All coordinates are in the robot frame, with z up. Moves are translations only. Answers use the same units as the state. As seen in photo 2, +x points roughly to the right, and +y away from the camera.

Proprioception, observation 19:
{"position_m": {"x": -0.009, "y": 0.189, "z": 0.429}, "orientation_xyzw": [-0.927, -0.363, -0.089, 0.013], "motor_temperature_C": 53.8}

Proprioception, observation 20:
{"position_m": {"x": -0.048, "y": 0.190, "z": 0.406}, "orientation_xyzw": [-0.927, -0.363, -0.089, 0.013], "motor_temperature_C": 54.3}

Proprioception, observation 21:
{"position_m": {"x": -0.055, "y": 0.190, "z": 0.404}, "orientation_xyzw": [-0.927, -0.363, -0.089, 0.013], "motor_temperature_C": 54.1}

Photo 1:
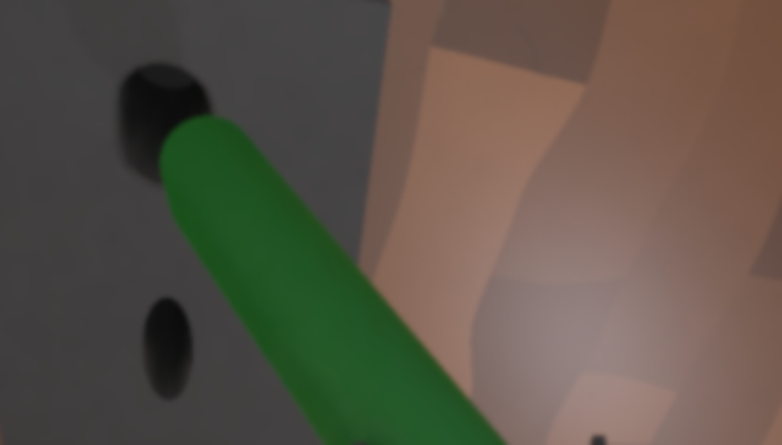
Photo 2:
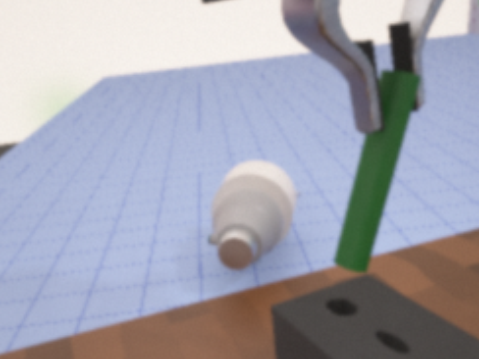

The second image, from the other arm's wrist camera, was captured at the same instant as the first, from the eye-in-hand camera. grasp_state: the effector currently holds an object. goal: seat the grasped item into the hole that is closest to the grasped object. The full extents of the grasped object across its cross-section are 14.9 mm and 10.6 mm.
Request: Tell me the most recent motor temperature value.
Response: 54.1 C

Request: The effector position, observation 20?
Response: {"x": -0.048, "y": 0.190, "z": 0.406}
